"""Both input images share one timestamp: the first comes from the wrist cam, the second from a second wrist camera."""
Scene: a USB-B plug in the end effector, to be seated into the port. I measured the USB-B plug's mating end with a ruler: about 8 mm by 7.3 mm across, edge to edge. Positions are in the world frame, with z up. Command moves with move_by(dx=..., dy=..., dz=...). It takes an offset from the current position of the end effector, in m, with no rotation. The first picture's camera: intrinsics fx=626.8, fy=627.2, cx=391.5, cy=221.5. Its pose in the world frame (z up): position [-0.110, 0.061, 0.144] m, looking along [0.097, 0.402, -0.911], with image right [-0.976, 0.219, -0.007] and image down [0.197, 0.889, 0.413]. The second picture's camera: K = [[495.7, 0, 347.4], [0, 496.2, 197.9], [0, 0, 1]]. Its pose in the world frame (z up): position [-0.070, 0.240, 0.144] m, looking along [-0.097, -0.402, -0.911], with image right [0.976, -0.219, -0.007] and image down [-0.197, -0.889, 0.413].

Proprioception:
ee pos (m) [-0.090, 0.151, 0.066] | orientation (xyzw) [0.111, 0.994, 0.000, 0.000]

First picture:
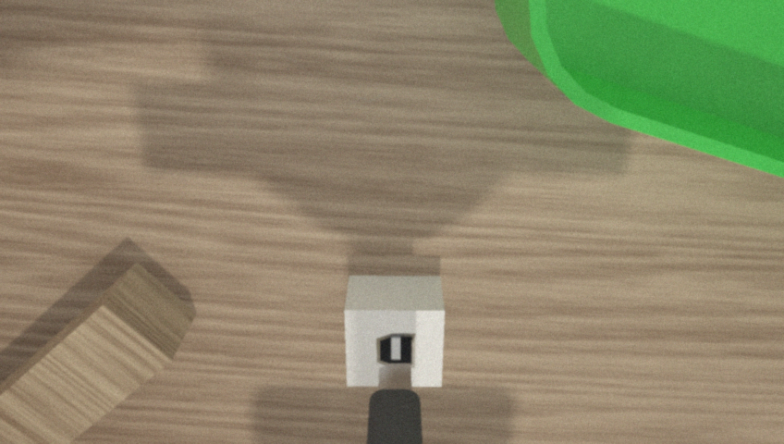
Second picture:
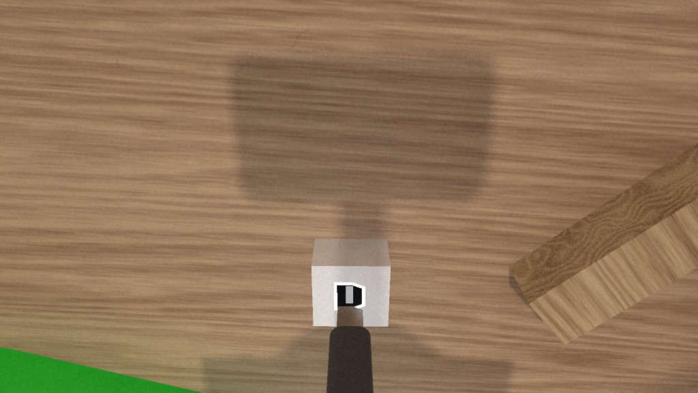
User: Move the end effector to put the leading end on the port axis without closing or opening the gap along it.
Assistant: move_by(dx=0.000, dy=0.000, dz=0.000)
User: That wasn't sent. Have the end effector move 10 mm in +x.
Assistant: move_by(dx=0.010, dy=0.000, dz=0.000)
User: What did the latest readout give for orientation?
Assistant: [0.111, 0.994, 0.000, 0.000]
